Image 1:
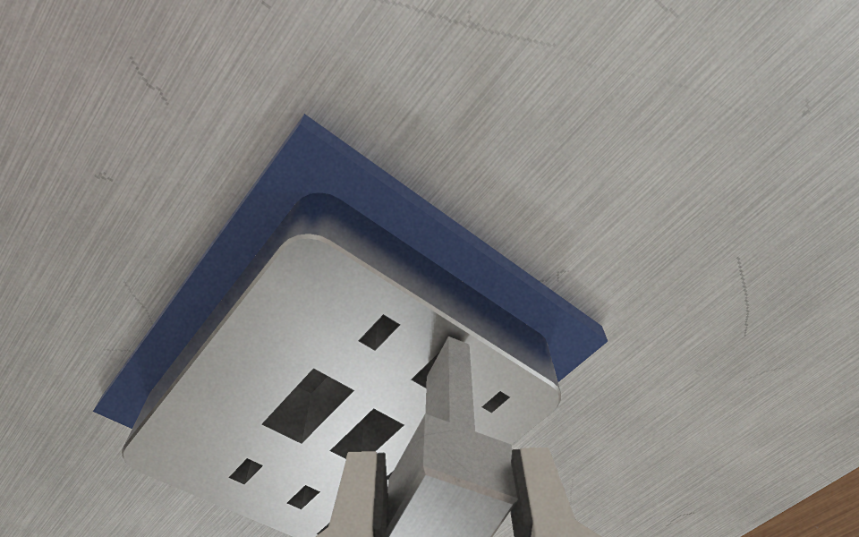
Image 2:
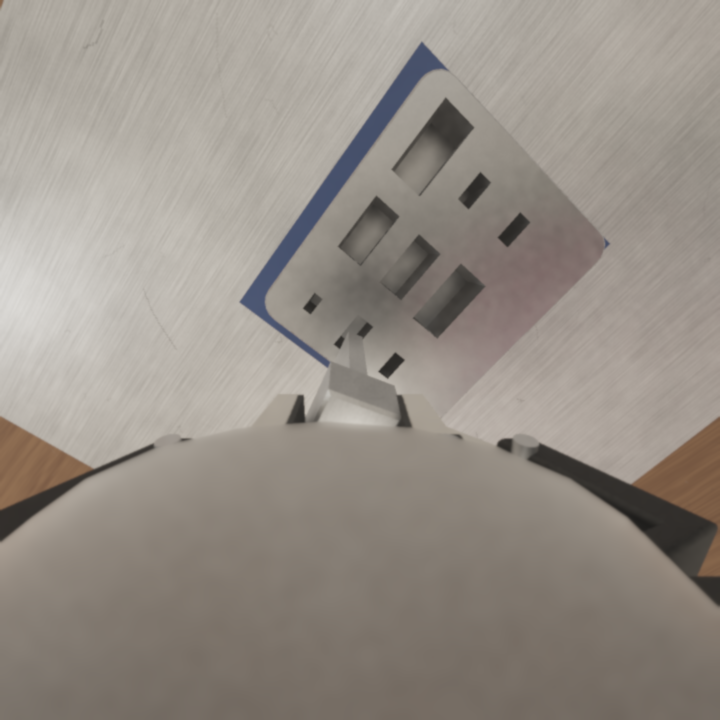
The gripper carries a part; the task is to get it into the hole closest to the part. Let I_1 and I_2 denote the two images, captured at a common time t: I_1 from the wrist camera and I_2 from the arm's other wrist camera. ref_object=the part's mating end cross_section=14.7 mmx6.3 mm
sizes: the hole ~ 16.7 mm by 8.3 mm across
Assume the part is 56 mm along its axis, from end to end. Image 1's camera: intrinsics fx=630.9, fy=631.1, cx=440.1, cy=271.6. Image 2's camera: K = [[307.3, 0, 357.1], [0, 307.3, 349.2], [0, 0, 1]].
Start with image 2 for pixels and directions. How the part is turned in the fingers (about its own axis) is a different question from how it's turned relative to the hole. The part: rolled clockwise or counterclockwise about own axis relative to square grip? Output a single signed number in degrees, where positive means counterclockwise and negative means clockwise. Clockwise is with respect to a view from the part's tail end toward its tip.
-24
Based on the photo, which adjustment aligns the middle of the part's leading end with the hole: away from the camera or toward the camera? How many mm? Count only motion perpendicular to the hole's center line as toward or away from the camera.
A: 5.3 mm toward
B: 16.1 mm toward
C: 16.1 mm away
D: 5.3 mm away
A
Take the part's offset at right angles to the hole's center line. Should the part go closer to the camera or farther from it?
Closer
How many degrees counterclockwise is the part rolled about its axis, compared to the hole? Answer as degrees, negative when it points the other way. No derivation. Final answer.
15
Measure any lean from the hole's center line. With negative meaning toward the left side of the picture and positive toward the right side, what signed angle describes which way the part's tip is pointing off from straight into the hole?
-3°
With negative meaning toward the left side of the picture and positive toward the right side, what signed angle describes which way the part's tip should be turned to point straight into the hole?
+3°
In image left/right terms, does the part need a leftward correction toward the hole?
No
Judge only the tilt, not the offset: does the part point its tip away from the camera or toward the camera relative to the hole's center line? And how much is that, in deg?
7 deg toward
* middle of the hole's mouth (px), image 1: (440, 369)
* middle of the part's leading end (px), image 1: (447, 360)
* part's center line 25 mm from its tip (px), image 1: (448, 420)
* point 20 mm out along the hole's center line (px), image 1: (442, 421)
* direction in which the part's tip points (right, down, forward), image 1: [0.00, -0.45, 0.89]
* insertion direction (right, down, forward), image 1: [-0.03, -0.55, 0.83]
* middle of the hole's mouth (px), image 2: (353, 335)
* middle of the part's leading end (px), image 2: (348, 349)
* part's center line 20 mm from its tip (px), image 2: (348, 371)
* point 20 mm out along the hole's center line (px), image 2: (352, 349)
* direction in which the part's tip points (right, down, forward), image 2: [-0.04, -0.41, 0.91]
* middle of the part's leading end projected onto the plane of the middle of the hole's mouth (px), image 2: (348, 347)
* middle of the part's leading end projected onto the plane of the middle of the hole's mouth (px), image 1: (447, 355)
